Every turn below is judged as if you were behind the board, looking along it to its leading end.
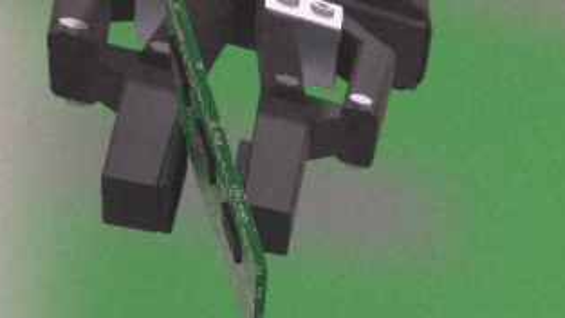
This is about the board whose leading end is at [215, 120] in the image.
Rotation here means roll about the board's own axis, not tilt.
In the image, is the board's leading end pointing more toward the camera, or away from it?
toward
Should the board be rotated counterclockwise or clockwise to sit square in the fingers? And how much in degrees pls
counterclockwise, 20°
